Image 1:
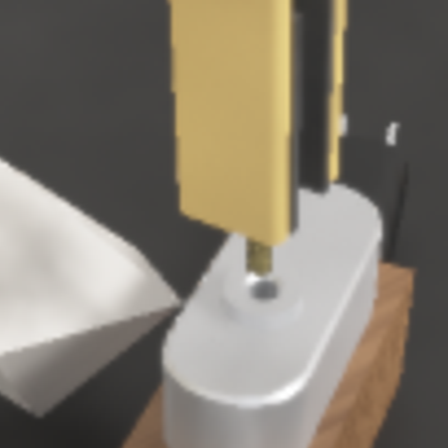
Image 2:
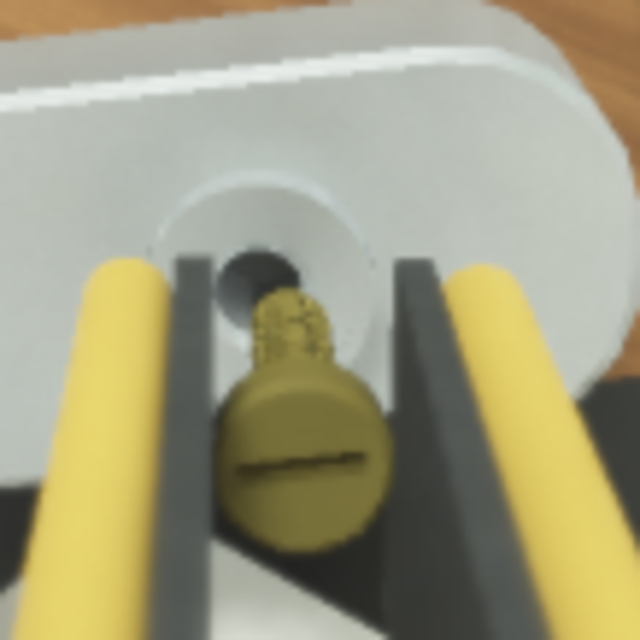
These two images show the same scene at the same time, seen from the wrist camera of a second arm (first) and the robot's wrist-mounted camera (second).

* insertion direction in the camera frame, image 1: [-0.01, 0.76, 0.65]
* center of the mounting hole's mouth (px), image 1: (263, 286)
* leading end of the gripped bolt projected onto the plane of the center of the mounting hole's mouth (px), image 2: (290, 297)
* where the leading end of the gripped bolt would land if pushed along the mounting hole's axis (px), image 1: (258, 293)
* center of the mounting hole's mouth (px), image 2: (259, 295)

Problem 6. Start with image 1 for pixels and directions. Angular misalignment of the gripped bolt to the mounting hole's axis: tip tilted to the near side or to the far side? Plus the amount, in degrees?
1.1° to the far side
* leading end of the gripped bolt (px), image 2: (289, 327)
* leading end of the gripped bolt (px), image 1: (259, 268)
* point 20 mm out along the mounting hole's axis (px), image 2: (252, 406)
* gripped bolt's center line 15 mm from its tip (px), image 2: (298, 421)
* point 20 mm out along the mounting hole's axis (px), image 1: (267, 201)
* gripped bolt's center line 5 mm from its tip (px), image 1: (259, 247)
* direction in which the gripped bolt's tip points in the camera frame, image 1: [0.02, 0.74, 0.67]

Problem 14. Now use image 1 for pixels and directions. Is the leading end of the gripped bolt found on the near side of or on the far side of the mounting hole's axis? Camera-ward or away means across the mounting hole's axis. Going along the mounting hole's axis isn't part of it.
near side

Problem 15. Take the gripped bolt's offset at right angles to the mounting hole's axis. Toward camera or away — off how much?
1.7 mm toward the camera.

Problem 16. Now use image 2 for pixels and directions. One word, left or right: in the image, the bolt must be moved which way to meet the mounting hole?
left

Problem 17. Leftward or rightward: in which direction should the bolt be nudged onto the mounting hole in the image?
Leftward
